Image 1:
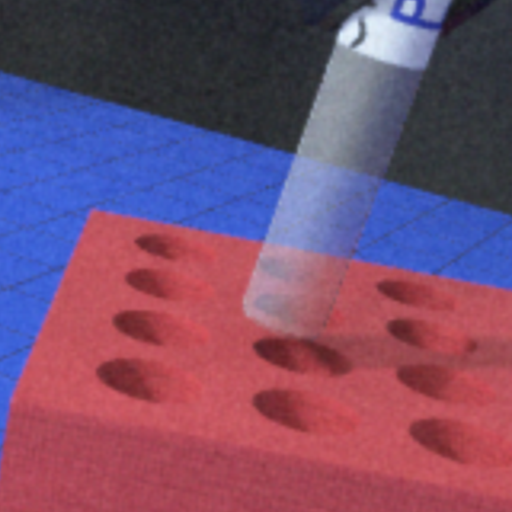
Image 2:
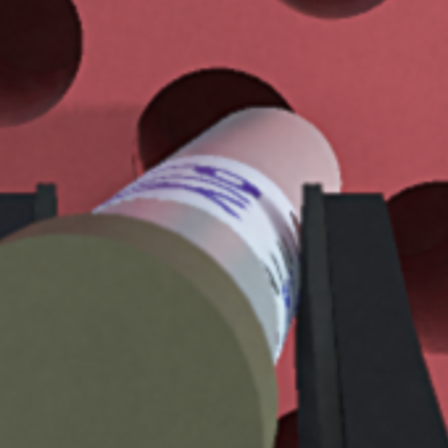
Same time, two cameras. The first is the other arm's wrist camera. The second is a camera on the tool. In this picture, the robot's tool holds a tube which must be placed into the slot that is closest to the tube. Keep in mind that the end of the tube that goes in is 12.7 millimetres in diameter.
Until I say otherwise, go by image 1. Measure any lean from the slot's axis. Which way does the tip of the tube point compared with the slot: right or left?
Left

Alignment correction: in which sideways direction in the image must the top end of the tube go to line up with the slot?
Left

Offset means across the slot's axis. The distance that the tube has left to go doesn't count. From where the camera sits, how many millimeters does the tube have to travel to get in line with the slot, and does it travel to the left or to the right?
4.2 mm, to the right
